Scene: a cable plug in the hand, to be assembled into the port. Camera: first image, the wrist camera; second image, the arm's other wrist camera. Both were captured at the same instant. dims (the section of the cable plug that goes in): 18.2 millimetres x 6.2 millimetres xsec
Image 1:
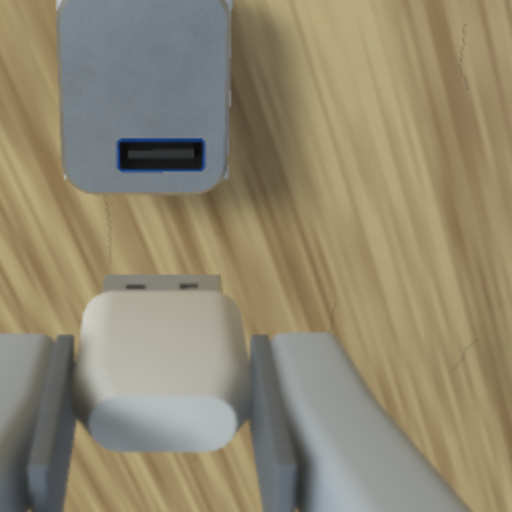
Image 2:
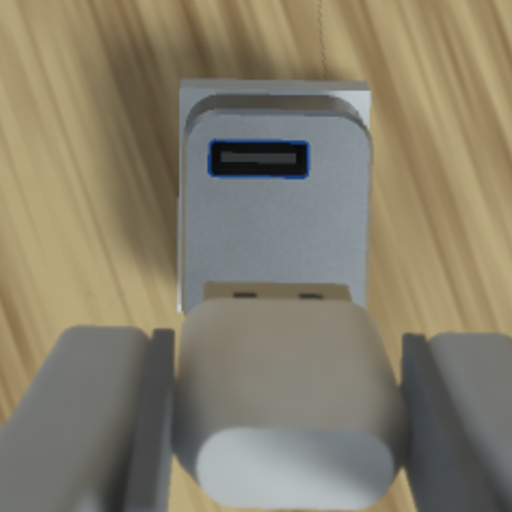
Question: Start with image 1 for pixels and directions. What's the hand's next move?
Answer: It's lined up and straight, so guide it straight in.
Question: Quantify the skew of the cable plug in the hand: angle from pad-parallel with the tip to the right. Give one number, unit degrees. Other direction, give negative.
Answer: 0
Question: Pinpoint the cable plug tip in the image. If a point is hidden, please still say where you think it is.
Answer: [162, 292]
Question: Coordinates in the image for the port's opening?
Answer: [161, 155]
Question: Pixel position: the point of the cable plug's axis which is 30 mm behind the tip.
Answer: [162, 386]
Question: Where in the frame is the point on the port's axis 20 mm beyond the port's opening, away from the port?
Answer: [161, 182]
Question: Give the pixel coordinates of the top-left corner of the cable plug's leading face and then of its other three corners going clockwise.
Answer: [103, 273], [221, 273], [220, 309], [104, 310]
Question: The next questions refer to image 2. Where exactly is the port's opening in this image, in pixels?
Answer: [258, 158]
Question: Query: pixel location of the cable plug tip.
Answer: [275, 305]
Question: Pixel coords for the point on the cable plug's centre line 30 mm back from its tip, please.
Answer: [289, 419]
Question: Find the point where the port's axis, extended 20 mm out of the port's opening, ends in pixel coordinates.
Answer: [262, 186]
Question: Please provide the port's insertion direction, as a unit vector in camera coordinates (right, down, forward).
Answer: [0.01, -0.15, 0.99]
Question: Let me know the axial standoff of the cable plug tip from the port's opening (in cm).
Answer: 7.51 cm
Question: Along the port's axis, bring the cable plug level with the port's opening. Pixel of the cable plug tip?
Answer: [258, 159]
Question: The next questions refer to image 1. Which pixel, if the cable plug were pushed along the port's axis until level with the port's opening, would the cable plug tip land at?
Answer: [161, 154]
